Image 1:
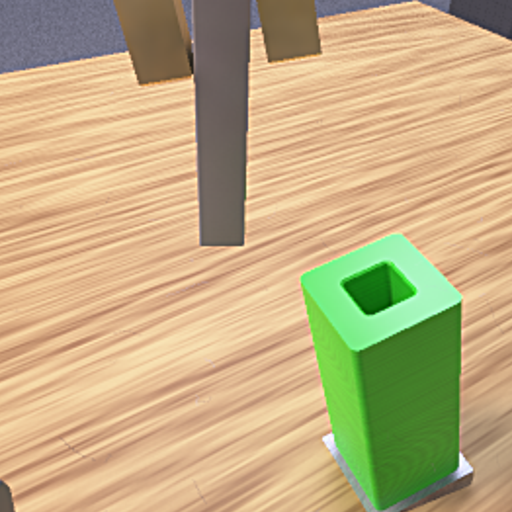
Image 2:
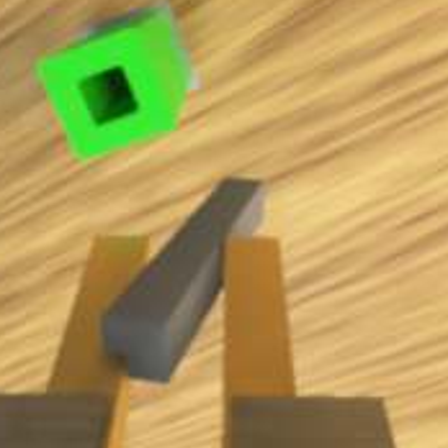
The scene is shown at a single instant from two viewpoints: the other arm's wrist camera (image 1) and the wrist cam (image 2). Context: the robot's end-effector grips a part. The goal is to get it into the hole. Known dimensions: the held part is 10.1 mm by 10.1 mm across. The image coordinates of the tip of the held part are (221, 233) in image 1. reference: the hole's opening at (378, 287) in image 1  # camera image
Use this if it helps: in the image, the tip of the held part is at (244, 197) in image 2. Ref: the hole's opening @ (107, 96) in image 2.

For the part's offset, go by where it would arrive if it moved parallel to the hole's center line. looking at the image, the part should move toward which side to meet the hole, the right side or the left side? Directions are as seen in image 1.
the right side

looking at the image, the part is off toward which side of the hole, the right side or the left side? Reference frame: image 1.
the left side

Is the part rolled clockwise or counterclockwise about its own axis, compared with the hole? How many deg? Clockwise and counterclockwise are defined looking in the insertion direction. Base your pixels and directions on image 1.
21° clockwise

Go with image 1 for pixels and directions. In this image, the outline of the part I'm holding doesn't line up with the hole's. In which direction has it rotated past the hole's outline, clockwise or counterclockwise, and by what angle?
Clockwise, 21°.

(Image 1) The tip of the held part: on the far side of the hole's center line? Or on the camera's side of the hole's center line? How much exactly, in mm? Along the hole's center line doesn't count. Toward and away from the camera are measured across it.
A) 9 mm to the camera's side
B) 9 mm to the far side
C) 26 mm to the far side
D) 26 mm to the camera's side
C

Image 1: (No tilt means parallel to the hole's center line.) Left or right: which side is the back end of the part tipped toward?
Right
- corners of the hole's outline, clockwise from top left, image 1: (340, 282), (387, 260), (417, 292), (367, 315)
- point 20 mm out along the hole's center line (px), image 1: (370, 211)
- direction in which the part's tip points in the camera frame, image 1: [-0.10, 0.70, 0.71]
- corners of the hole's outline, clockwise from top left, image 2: (74, 81), (120, 64), (139, 110), (94, 126)
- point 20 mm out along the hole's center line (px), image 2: (91, 113)
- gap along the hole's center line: 1 mm
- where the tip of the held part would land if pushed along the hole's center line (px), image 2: (244, 196)
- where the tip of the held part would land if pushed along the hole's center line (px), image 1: (223, 237)

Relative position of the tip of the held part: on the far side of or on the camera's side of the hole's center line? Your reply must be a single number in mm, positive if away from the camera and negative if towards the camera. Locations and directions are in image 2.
15

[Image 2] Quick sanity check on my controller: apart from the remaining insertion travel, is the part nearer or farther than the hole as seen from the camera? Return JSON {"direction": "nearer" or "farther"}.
{"direction": "farther"}
